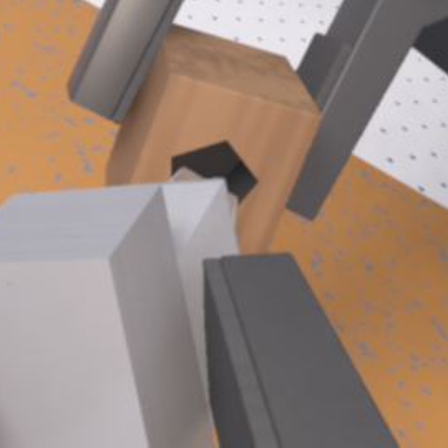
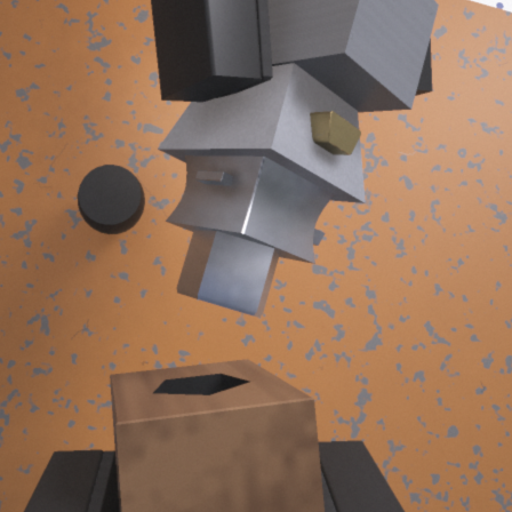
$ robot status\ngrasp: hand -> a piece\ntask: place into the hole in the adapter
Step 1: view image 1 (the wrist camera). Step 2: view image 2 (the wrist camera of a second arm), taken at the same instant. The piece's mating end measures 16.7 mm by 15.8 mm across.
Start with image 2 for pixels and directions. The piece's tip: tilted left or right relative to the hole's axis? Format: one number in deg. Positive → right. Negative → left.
-21
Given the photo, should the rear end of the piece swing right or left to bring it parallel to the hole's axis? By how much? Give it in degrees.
21° left
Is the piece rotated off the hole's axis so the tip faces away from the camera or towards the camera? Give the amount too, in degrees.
4° towards
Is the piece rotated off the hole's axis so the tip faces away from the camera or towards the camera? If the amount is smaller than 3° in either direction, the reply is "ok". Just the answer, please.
towards
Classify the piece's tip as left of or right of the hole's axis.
right
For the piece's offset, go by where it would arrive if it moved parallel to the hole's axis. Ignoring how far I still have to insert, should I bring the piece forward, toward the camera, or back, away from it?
I should bring it forward.
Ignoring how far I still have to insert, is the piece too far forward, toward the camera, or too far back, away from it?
It's too far back.
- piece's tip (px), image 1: (194, 214)
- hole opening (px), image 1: (210, 182)
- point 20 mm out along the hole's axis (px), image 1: (227, 245)
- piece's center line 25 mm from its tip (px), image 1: (153, 286)
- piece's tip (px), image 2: (220, 305)
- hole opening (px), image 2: (199, 384)
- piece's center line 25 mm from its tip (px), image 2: (258, 173)
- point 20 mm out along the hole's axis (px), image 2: (190, 270)
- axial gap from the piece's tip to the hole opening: 13.2 mm
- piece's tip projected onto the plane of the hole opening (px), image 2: (226, 381)
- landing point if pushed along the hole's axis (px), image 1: (185, 174)
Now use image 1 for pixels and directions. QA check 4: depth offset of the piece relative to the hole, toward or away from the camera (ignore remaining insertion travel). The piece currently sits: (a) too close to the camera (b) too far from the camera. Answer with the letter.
a
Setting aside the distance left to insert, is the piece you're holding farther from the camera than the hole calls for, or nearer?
Nearer
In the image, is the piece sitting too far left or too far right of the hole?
Left
